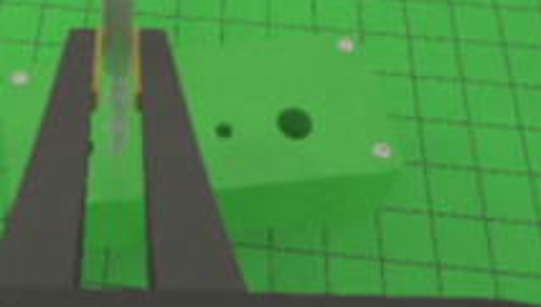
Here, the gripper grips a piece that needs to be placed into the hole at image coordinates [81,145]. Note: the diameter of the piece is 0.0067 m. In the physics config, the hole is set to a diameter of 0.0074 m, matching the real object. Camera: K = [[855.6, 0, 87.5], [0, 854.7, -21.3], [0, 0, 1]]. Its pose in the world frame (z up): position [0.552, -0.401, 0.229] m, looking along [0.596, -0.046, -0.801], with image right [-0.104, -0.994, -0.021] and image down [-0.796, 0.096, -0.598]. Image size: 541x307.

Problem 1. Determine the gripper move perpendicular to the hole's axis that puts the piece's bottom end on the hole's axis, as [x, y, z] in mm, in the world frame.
[7.7, 9.0, 0.0]
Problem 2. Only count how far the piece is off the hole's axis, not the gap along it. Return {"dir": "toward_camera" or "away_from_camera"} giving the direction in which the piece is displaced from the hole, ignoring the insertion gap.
{"dir": "toward_camera"}
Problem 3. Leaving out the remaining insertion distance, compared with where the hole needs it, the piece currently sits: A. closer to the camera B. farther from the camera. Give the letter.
A
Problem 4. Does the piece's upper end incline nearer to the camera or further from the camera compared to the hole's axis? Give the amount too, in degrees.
0°
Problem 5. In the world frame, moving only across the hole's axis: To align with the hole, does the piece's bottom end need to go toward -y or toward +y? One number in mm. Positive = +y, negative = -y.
+9.0
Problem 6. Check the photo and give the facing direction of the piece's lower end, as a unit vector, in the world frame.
[0.00, 0.00, -1.00]
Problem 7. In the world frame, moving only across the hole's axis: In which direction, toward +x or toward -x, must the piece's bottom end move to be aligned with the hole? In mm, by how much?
7.7 mm +x
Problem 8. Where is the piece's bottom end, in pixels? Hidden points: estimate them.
(115,150)
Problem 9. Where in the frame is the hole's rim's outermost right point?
(94,145)
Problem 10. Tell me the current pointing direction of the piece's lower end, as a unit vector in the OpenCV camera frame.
[0.02, 0.60, 0.80]
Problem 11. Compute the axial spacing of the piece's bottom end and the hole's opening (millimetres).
10.9
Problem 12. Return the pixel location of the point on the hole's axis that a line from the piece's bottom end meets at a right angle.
(80,128)
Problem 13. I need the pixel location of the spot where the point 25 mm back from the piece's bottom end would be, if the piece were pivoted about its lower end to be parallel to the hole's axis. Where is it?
(116,106)
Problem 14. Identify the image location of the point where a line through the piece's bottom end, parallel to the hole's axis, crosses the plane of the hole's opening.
(115,167)
